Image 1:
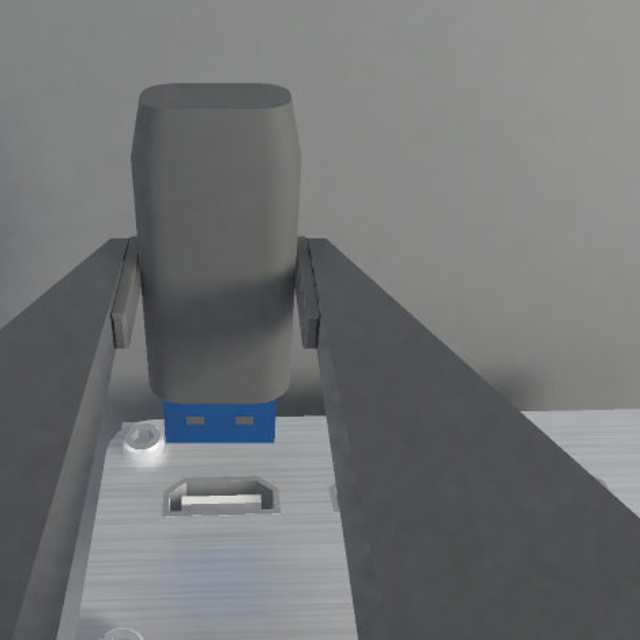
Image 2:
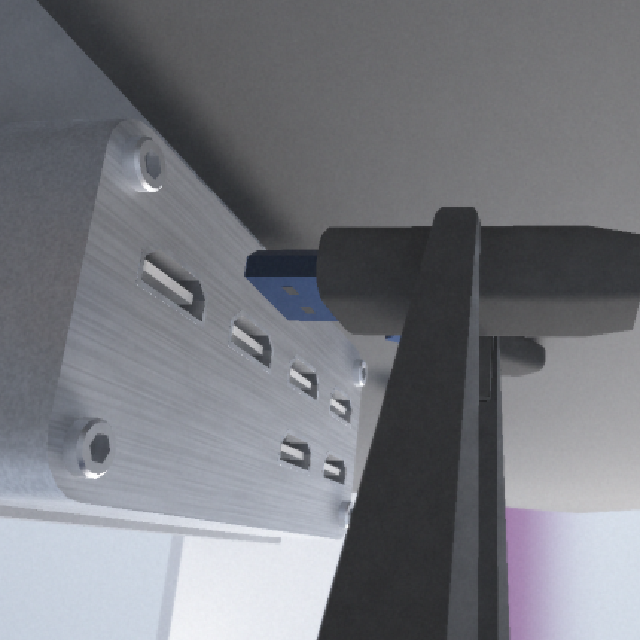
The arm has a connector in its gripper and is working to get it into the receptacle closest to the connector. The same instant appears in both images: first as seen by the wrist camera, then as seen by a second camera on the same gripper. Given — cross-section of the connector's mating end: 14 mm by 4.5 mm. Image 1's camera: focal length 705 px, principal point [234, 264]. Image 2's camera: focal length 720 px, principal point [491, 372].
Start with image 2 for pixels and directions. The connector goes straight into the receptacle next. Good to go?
Yes. It's lined up and straight, so push it straight in.
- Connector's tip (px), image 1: [220, 432]
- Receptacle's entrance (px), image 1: [221, 495]
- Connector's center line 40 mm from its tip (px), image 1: [216, 145]
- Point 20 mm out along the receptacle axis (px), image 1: [219, 386]
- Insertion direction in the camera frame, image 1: [0.00, 0.85, 0.52]
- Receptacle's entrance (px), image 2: [176, 283]
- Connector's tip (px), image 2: [268, 283]
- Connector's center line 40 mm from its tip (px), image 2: [591, 284]
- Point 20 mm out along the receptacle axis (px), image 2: [329, 284]
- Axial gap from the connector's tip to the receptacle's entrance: 12.2 mm
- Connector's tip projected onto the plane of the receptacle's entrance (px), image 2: [176, 283]
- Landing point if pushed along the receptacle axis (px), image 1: [221, 495]
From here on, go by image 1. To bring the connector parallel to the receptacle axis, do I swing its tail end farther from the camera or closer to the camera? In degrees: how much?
0°
